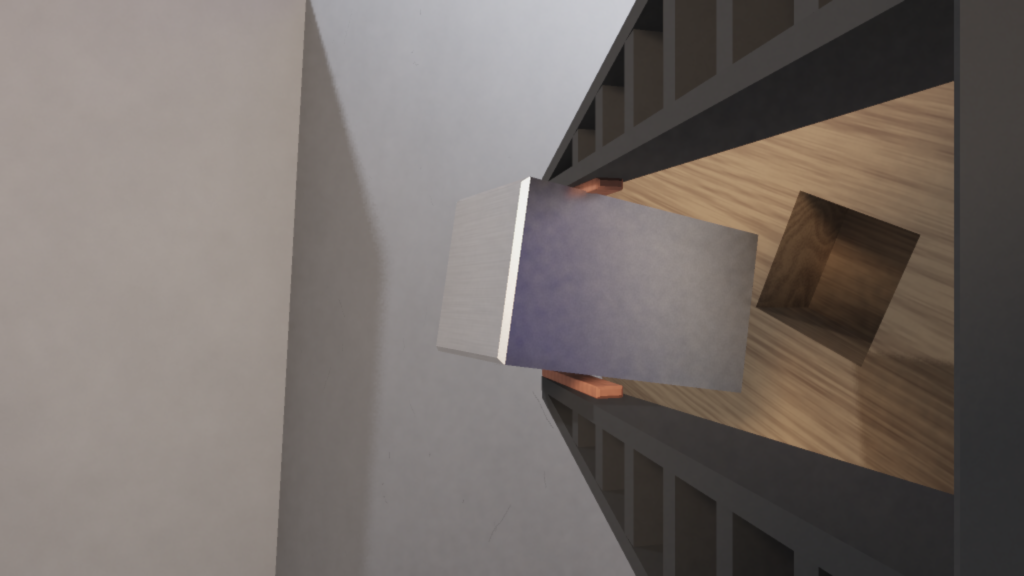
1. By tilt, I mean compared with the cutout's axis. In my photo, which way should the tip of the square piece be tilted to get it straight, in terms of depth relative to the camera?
Away from the camera
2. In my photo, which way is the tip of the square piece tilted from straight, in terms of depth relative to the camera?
Toward the camera
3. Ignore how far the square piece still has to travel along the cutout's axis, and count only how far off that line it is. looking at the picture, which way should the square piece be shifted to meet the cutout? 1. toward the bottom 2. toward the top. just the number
2
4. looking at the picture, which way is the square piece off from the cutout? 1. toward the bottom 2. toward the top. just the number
1
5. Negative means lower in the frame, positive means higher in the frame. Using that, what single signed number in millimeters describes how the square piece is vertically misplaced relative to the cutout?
-8.7 mm
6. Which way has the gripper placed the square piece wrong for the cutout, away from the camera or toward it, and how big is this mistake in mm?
Away from the camera, 6.8 mm.
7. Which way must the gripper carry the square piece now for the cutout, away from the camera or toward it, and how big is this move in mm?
Toward the camera, 6.8 mm.
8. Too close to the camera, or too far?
Too far.
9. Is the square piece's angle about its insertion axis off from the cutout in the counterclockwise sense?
Yes.
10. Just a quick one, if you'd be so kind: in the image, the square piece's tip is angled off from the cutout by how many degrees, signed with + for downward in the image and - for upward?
+8°
